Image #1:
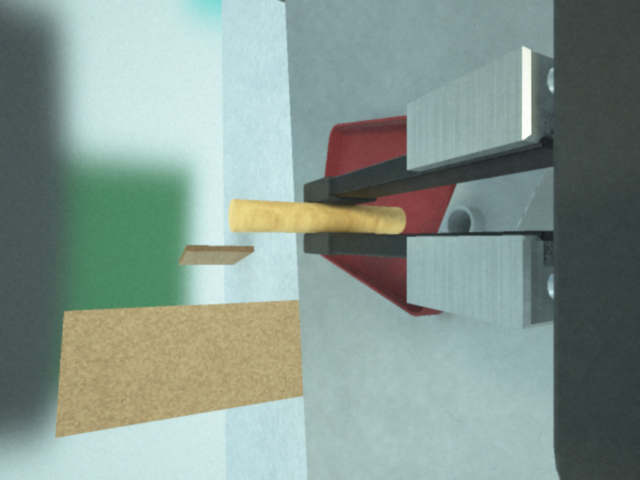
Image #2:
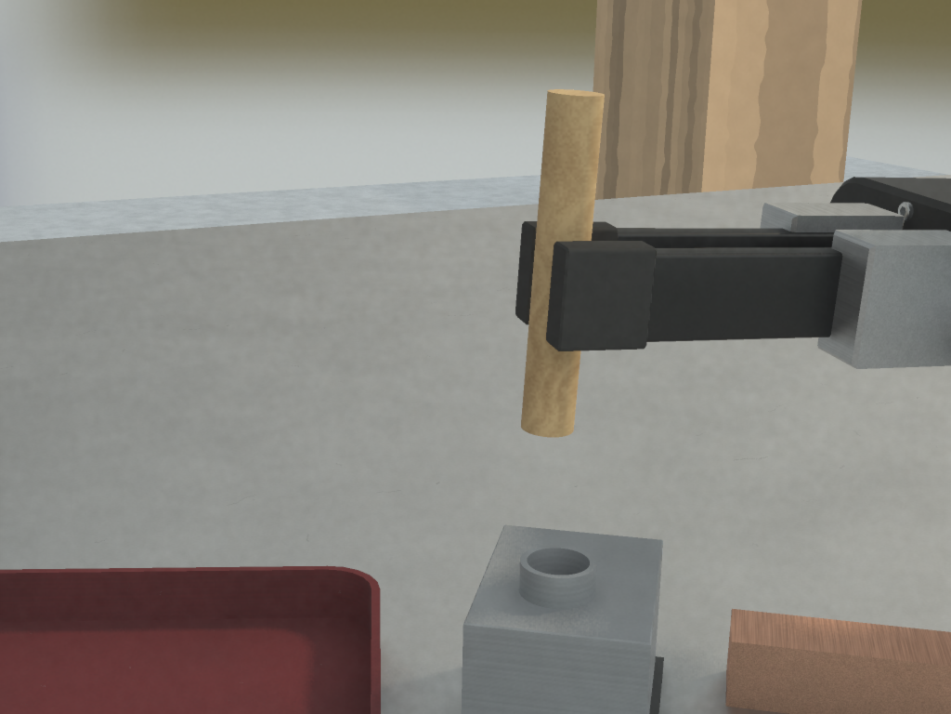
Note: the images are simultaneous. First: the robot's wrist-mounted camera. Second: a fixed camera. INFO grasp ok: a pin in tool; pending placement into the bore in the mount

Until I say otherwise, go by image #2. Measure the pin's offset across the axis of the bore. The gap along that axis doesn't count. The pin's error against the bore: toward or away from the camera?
Toward

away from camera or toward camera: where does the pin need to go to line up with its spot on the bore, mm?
away from camera, 1.3 mm

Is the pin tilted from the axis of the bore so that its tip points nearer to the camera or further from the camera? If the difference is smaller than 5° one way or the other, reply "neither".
neither

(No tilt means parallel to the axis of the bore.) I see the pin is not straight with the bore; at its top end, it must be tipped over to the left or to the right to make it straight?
It must be tipped to the left.

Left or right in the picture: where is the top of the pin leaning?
Right

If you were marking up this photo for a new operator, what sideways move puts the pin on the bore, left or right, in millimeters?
Right, 4.1 mm
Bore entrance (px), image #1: (458, 224)
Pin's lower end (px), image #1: (397, 220)
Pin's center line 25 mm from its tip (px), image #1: (353, 219)
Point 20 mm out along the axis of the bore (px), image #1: (428, 222)
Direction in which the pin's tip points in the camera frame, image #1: [0.89, 0.00, 0.45]
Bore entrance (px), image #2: (558, 561)
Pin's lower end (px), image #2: (547, 427)
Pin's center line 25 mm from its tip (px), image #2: (555, 329)
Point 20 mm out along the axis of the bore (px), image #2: (561, 487)
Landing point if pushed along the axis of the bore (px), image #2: (541, 562)
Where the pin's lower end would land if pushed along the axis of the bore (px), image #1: (452, 223)
